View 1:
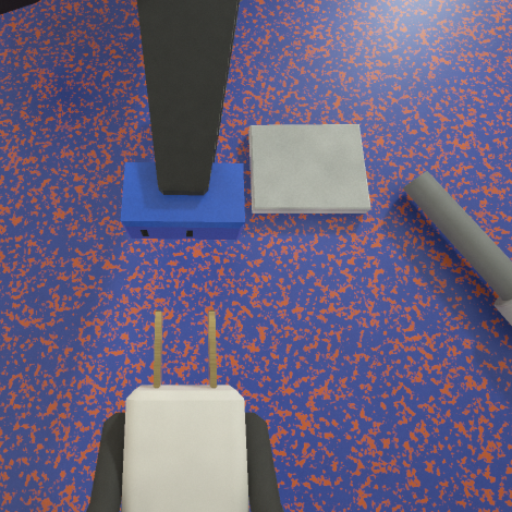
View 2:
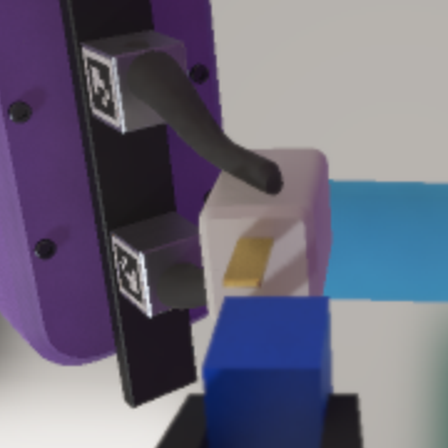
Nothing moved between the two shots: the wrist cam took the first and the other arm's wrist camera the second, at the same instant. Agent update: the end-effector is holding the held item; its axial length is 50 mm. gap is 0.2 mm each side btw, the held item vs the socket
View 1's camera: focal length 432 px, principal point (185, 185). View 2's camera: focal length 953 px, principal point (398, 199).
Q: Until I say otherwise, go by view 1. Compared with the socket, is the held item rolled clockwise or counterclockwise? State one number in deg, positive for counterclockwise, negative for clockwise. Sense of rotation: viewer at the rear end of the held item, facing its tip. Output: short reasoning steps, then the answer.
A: Across its tip, its midline runs from (156, 311) to (214, 311)
Matched to the socket, that would run from (156, 311) to (214, 310)
So it's rolled about 1° clockwise
So: -1
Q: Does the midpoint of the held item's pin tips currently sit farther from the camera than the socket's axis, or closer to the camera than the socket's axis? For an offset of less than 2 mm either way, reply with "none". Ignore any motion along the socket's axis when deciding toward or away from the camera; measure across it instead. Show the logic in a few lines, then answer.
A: View 1: tip at (185, 311), socket at (167, 233)
View 2: tip at (244, 317), socket at (284, 364)
Let g be the gap along the axis, d the offset away from view 1's camera, and s the offset to the right in view 1
s ≈ 5.3 mm
In view 1 it looks 18.6 mm out along the axis: 0.96 g + 0.27 d - 0.01 s = 18.6
In view 2 it looks -8.0 mm across the axis (right is positive): 0.97 d + 0.25 s = -8.0
Solving: g = 22.1 mm, d = -9.6 mm
So: Closer
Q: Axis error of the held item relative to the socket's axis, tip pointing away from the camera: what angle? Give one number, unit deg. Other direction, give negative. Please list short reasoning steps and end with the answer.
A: If it were straight, the held item would be seen about 84° from end-on
It's seen about 85° from end-on
Its rear end leans 85 - 84 = 1° farther from the camera, so its tip points closer to the camera
So: -1
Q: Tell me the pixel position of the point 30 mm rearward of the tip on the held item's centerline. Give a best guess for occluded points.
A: (185, 453)
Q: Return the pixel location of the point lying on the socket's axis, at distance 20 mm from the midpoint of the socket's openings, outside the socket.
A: (164, 306)
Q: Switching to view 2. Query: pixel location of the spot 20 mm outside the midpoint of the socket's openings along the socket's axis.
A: (297, 294)
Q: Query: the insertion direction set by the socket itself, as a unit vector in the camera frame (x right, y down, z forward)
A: [0.00, 0.42, -0.91]
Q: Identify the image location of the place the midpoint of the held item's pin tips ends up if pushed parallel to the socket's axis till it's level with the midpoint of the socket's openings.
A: (222, 396)
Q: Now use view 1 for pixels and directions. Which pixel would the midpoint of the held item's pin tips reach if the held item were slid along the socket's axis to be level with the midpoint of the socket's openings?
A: (186, 224)
